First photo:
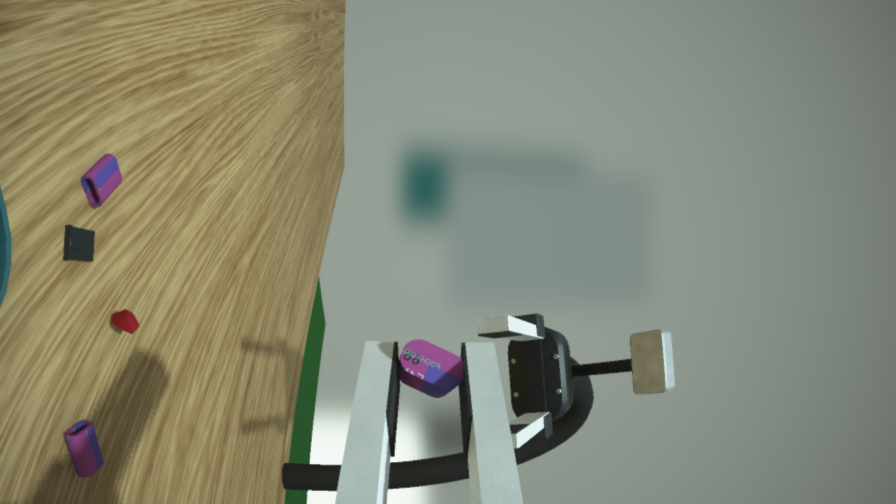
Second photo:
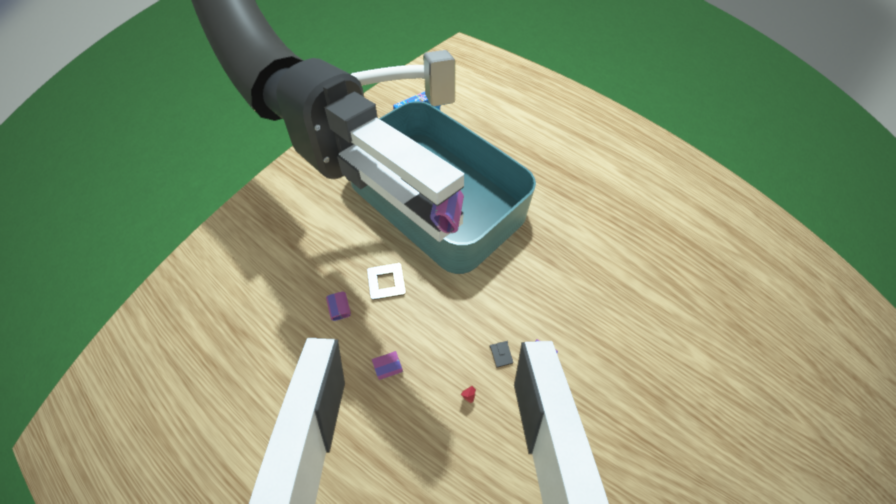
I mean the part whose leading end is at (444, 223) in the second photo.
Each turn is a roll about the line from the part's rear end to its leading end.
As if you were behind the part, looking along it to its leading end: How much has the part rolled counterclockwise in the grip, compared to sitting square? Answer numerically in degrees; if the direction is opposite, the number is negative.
-24
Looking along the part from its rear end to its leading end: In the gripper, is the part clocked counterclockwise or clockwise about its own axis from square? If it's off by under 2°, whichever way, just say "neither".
Clockwise
